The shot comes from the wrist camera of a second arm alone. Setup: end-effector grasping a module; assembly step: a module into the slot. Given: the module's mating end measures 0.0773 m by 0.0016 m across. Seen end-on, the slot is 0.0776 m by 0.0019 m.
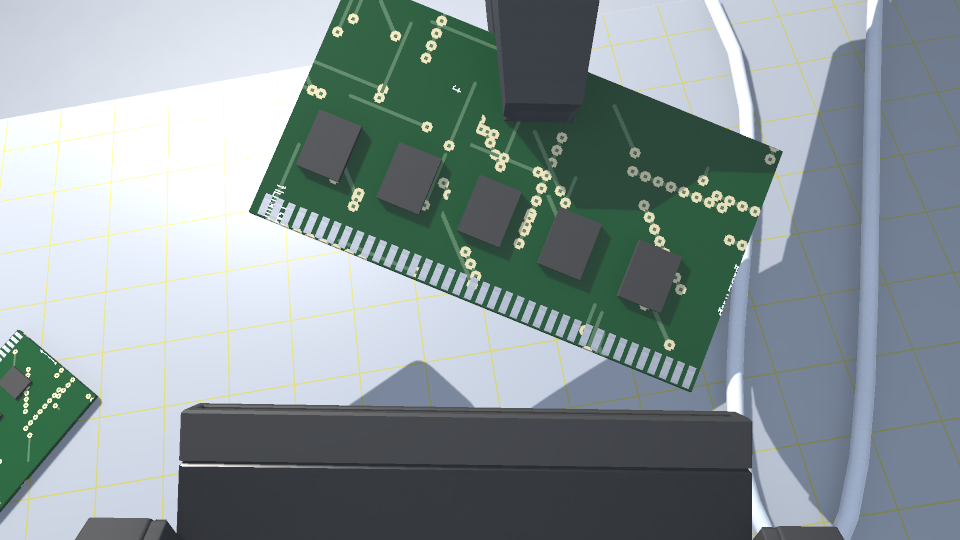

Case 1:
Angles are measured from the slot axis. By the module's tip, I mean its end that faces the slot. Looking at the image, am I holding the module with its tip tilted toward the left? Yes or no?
Yes
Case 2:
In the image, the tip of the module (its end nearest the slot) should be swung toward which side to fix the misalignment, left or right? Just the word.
right
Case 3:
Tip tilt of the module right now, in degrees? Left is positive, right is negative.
+21°
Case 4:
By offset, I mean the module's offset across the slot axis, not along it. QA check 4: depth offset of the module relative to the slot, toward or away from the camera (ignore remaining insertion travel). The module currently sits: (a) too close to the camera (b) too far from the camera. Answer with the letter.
b
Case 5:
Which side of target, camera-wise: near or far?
Far.
